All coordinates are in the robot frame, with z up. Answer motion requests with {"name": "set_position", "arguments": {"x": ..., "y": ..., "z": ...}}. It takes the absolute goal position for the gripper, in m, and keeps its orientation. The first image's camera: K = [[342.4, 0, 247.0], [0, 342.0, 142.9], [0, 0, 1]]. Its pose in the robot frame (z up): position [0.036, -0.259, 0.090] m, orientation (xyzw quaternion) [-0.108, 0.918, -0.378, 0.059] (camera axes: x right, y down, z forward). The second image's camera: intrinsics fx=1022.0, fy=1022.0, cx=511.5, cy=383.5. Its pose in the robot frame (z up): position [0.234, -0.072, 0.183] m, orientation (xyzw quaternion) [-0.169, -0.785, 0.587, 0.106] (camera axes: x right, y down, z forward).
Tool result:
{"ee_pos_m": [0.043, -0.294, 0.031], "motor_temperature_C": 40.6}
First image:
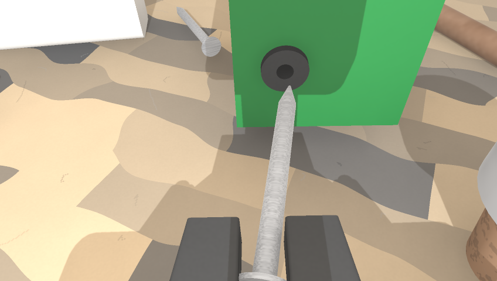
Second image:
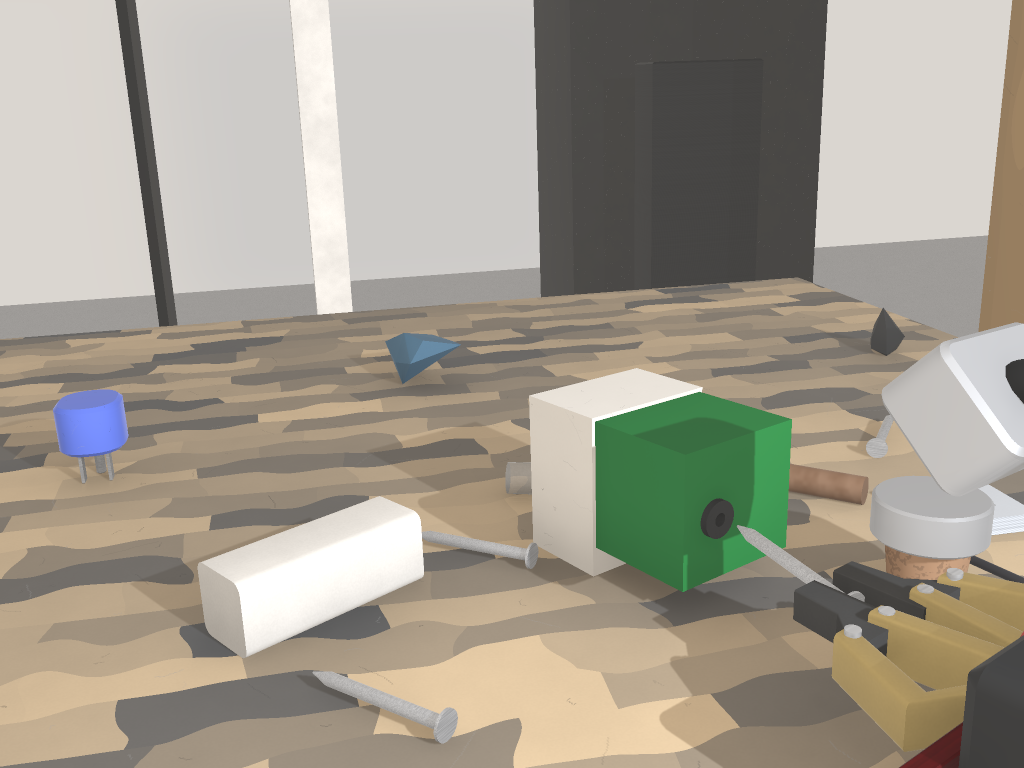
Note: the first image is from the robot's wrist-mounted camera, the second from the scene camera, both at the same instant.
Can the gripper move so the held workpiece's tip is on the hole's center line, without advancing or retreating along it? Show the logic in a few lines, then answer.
Now at [0.043, -0.294, 0.031]
Move by [0.001, 0.000, 0.000]
x: 0.043 + 0.001 = 0.044
y: -0.294 + 0.000 = -0.294
z: 0.031 + 0.000 = 0.031
Final answer: {"name": "set_position", "arguments": {"x": 0.044, "y": -0.294, "z": 0.031}}
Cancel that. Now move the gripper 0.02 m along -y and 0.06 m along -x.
{"name": "set_position", "arguments": {"x": -0.017, "y": -0.314, "z": 0.031}}
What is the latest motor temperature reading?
40.6 C
